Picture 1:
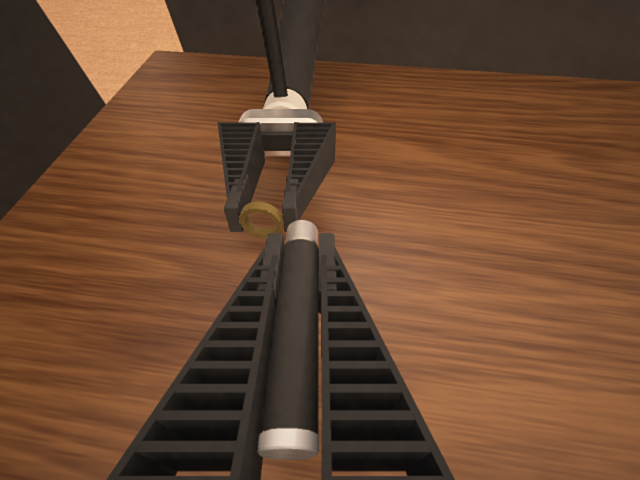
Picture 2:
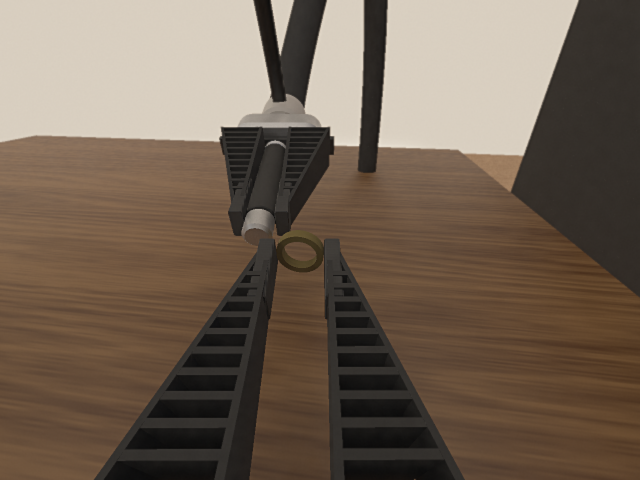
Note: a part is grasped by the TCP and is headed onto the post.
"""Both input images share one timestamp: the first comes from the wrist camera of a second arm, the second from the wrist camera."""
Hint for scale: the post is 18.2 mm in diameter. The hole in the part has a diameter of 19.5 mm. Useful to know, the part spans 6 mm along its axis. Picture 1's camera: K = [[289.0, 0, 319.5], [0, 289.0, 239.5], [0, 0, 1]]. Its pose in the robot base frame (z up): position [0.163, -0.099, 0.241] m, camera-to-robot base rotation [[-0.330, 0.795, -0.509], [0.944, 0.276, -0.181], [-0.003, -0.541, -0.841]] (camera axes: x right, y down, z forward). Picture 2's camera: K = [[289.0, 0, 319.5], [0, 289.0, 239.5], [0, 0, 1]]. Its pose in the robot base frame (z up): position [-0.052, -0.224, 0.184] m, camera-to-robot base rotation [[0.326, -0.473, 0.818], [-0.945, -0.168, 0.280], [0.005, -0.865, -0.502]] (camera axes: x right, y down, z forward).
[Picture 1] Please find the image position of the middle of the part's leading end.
[260, 224]

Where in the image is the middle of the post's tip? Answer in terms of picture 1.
[302, 229]

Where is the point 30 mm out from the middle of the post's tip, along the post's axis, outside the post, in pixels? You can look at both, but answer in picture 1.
[304, 199]

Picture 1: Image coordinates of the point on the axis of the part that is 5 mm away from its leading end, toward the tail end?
[262, 218]

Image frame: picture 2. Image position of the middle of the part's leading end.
[301, 248]

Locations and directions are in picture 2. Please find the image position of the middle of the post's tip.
[256, 237]

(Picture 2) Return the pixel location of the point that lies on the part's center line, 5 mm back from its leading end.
[299, 254]

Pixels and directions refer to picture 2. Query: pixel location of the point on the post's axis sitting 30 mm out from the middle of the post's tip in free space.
[247, 277]

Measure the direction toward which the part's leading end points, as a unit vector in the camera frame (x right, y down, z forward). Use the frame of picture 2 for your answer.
[0.12, -0.63, 0.77]

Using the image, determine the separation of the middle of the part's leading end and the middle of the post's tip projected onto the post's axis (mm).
7.1

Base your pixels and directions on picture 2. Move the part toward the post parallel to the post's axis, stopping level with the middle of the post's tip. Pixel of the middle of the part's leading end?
[301, 240]

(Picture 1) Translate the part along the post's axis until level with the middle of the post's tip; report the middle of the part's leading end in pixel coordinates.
[258, 232]

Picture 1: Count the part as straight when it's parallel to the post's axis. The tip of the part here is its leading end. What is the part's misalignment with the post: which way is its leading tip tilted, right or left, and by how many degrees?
Left, 6 degrees

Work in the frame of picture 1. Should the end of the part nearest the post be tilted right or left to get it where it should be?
right

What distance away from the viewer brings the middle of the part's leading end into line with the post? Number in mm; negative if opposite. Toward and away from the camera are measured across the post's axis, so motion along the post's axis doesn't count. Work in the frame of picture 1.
-7.4

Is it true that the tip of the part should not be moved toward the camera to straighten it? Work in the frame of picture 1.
No

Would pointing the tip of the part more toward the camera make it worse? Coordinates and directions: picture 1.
No

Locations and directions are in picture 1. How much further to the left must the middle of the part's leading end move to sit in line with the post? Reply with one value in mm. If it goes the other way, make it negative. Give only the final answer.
-25.3

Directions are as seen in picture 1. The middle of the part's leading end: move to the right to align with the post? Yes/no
Yes

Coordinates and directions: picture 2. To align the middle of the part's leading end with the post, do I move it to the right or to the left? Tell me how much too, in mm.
26.2 mm left
